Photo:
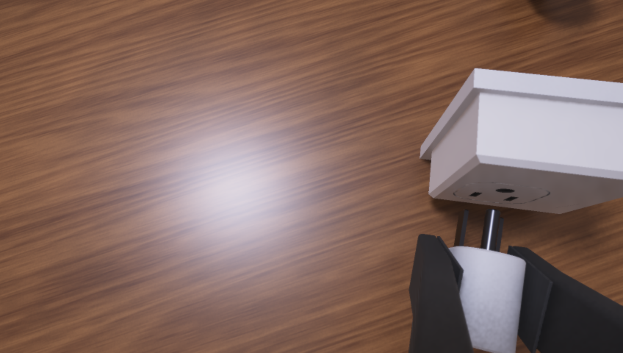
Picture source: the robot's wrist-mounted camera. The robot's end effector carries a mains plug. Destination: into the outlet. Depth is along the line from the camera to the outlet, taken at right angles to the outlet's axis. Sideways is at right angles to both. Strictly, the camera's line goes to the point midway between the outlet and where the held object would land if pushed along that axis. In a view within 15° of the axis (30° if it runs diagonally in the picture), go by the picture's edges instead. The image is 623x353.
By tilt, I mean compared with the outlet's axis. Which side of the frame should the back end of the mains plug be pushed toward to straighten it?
Right
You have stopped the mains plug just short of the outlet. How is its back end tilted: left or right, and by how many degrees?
Left, 5.0°
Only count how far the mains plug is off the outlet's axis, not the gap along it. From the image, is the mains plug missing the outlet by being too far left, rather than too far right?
Yes
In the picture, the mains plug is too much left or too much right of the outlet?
Too much left
